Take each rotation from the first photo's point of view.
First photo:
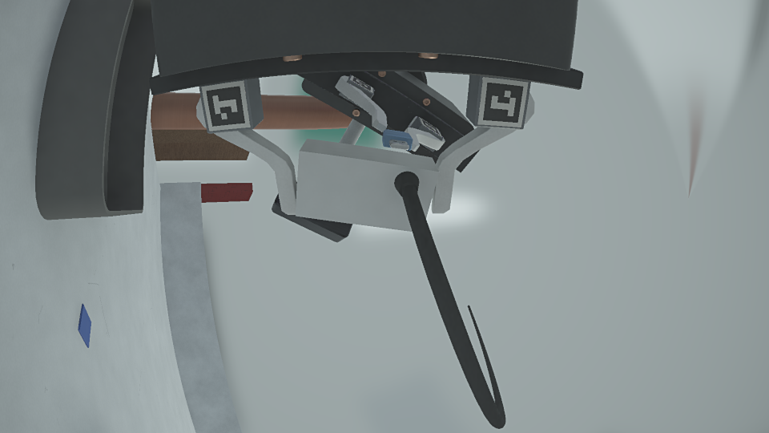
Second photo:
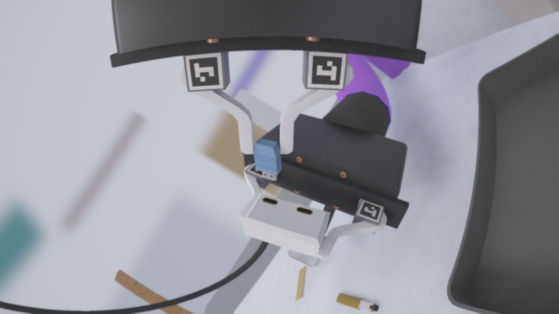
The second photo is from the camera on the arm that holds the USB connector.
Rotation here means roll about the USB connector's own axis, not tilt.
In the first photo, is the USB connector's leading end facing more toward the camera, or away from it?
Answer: Toward

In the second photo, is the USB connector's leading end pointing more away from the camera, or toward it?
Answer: Away

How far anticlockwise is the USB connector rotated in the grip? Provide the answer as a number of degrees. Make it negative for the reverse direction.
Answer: 24

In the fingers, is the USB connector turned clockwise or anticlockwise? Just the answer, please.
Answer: Anticlockwise
